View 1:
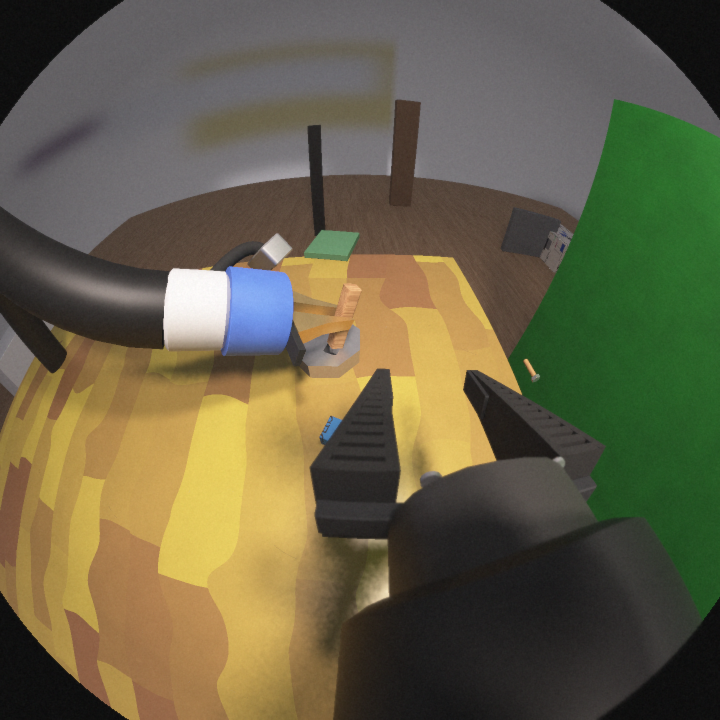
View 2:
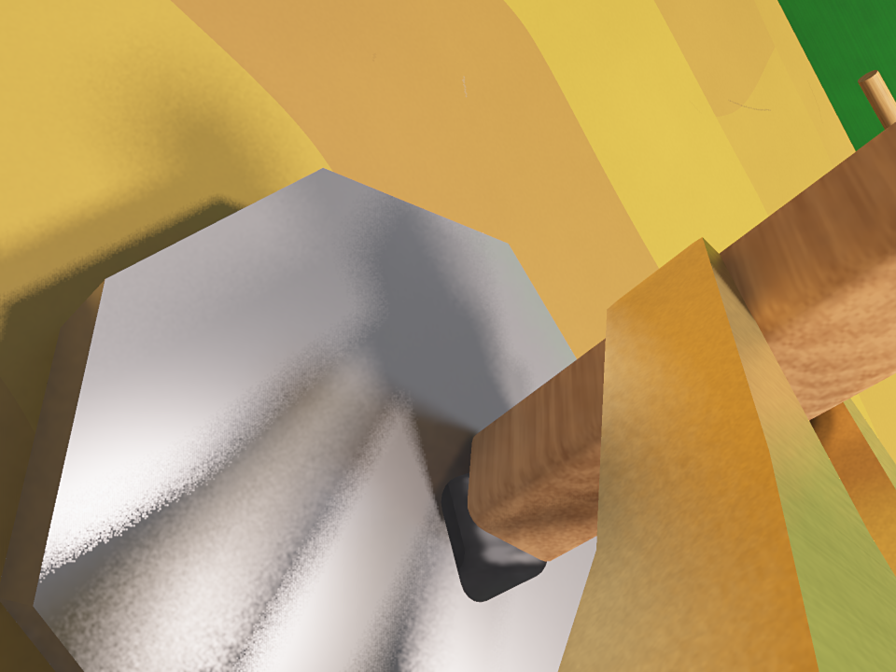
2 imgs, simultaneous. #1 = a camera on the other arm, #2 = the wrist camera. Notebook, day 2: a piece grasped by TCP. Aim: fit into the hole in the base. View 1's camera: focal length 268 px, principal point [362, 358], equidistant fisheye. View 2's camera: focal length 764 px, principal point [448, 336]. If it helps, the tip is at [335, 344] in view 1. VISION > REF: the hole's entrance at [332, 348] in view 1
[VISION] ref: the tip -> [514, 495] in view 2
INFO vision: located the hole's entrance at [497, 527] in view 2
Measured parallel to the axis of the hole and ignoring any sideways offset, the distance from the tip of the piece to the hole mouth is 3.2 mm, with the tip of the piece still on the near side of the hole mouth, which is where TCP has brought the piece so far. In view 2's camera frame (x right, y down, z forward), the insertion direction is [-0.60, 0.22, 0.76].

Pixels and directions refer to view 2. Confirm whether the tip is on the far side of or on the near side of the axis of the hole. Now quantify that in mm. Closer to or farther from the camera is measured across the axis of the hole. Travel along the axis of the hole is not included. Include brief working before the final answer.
View 2: tip at [514, 495], hole at [497, 527]
View 1: tip at [335, 344], hole at [332, 348]
Let g be the gap along the axis, d the offset away from view 2's camera, and s the offset downward in view 2
s ≈ -4.0 mm
In view 2 it looks 2.5 mm out along the axis: 0.65 g + 0.76 d + 0.02 s = 2.5
In view 1 it looks 4.0 mm out along the axis: 0.66 g - 0.52 d - 0.54 s = 4.0
Solving: g = 3.3 mm, d = 0.6 mm
=> Far side, 0.6 mm

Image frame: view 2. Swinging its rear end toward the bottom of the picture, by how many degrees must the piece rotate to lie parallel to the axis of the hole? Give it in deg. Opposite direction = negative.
21

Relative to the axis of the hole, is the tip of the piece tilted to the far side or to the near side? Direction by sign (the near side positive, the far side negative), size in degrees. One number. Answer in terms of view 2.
6
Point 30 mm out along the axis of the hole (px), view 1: [330, 328]
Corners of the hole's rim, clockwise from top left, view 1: [329, 341], [342, 345], [335, 355], [322, 351]
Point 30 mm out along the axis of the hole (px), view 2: [687, 518]
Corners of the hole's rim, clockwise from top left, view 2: [435, 484], [523, 454], [553, 567], [467, 610]
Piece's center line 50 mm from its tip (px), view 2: [865, 269]
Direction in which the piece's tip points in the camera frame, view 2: [-0.61, 0.54, 0.58]
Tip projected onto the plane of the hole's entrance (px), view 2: [498, 496]
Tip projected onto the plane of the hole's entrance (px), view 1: [335, 346]

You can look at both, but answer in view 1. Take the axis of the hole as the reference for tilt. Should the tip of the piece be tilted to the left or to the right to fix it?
The tip should be tilted to the right.
